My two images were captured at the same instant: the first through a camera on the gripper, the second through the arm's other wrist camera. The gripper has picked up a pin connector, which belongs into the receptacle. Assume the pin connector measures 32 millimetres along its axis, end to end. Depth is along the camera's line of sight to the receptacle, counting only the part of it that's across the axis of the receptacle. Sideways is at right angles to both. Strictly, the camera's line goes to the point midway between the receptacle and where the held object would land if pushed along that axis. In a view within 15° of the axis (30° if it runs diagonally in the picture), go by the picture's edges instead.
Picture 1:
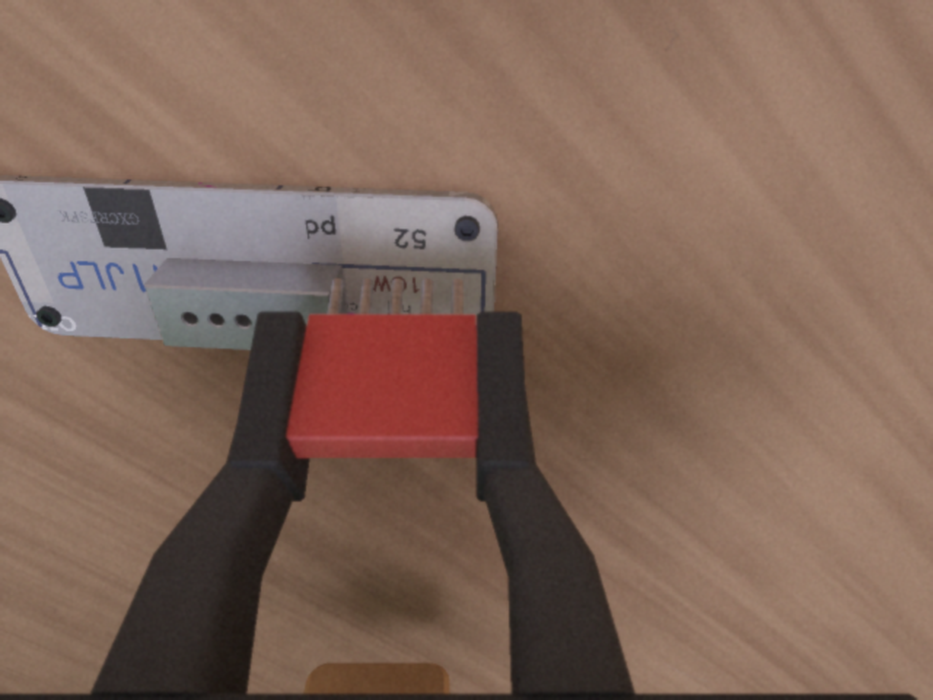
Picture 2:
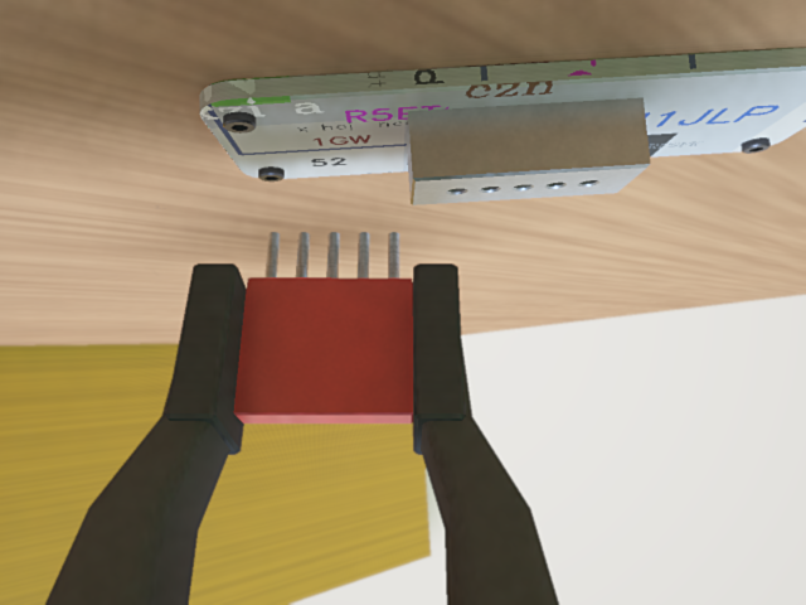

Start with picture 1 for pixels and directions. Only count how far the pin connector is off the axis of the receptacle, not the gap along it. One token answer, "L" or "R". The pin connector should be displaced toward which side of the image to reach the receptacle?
L
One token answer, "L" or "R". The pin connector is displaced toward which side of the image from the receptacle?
R
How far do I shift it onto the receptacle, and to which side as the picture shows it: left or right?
21.7 mm to the left
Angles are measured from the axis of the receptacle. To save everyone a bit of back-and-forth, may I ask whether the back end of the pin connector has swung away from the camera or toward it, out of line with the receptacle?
Away
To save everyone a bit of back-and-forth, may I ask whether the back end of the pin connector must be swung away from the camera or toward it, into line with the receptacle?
Toward
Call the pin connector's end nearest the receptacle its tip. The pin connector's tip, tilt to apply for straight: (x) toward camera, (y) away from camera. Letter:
y
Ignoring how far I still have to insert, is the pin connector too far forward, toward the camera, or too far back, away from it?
It's too far forward.
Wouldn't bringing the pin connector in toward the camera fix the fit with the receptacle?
No
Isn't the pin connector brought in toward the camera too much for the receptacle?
Yes
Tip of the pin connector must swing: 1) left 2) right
2
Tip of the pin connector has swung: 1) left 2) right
1
